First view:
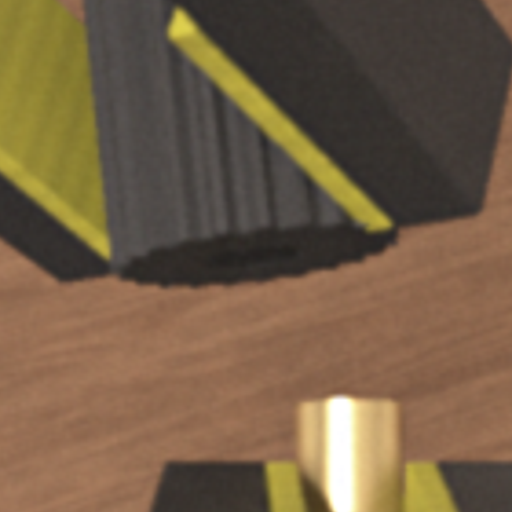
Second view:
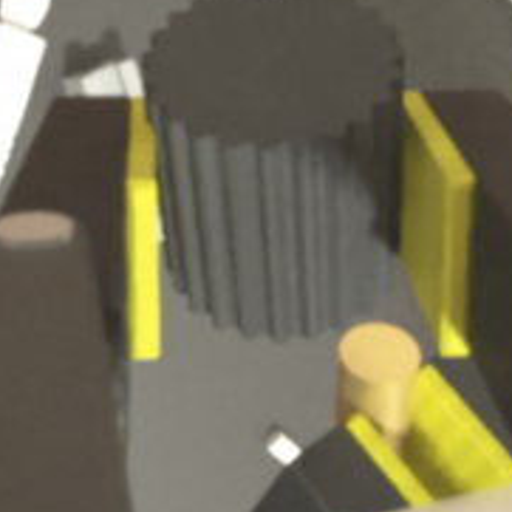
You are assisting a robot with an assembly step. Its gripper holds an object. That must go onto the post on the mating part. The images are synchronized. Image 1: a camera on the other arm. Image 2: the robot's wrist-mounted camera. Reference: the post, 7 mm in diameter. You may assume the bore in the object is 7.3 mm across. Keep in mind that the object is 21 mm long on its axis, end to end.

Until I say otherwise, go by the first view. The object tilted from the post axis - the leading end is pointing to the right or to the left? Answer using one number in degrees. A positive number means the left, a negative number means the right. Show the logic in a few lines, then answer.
Leading end at (255, 258)
10 mm back along its center line: (238, 117)
If it were straight, that would be at (254, 115)
The difference has a component of 15.6 px to the left
At about 14.43 px/mm, that's 15.6 / 14.43 = 1.1 mm
Its rear end leans asin(1.1 / 10) = 6° that way, so its leading end points to the right
Answer: -6
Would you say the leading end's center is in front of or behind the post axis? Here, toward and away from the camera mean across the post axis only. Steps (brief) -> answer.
The first view: leading end at (255, 258), post at (348, 405)
The second view: leading end at (282, 250), post at (379, 352)
Let g be the gap along the axis, d the offset away from the first view's camera, and s the offset to the right in the first view
s ≈ -6.2 mm
In the first view it looks 10.3 mm out along the axis: 0.99 g - 0.11 d = 10.3
In the second view it looks -9.0 mm across the axis (right is positive): -0.75 d + 0.66 s = -9.0
Solving: g = 11.1 mm, d = 6.5 mm
Answer: behind
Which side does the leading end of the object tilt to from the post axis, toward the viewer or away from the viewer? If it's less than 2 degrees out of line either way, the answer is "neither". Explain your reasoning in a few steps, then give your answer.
Leading end at (255, 258)
10 mm back along its center line: (238, 117)
If it were straight, that would be at (254, 115)
The difference has a component of 0.0 px toward the viewer
At about 3.79 px/mm, that's 0.0 / 3.79 = 0.0 mm
Its rear end leans asin(0.0 / 10) = 0° that way
Answer: neither
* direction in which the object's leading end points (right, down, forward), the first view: [0.11, 0.99, -0.10]
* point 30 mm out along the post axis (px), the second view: (410, 83)
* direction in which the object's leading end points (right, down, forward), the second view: [0.12, 0.76, 0.64]
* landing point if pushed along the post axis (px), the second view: (277, 340)
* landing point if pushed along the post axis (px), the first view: (256, 417)
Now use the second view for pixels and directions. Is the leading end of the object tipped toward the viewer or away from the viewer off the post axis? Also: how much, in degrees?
away, 4 degrees
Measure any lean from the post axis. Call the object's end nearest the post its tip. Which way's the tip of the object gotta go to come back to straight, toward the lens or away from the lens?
Toward
